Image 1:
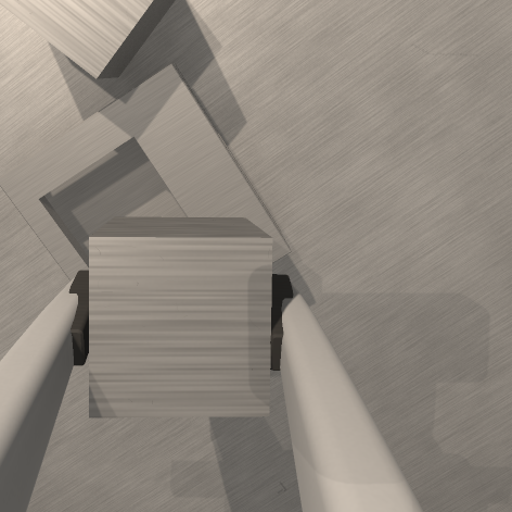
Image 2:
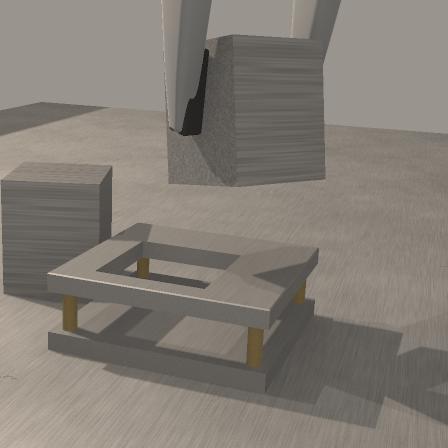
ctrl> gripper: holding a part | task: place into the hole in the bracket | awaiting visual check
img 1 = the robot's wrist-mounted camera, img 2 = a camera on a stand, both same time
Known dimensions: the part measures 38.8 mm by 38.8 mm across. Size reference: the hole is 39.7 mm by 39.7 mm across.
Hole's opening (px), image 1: x=118, y=215
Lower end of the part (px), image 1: x=179, y=282
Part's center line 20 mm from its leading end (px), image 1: x=180, y=297
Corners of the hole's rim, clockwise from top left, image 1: x=38, y=199, x=133, y=136, x=198, y=232, x=104, y=290
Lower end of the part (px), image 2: x=245, y=181
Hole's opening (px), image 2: x=171, y=262
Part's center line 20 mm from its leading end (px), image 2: x=244, y=124
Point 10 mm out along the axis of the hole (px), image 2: x=171, y=235
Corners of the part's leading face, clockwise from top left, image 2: x=168, y=183, x=252, y=177, x=325, y=179, x=237, y=187
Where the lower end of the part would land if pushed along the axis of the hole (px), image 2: x=241, y=262
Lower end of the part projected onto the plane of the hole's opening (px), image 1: x=182, y=250
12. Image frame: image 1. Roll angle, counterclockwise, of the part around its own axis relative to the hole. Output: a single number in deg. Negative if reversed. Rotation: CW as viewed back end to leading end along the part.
-34
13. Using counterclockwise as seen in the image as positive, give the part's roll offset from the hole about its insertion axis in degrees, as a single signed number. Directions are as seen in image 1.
-34
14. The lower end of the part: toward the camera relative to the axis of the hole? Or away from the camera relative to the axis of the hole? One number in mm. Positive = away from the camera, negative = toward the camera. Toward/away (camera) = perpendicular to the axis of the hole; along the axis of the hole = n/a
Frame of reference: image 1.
5.9
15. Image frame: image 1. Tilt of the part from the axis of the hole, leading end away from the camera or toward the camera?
Away
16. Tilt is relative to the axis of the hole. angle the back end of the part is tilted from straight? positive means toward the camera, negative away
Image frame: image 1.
+10°
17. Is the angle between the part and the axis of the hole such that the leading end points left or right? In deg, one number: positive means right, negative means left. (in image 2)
4
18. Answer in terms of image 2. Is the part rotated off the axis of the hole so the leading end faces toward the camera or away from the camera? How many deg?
9° toward
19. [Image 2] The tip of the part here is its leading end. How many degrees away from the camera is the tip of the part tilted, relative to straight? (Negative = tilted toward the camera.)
-9°
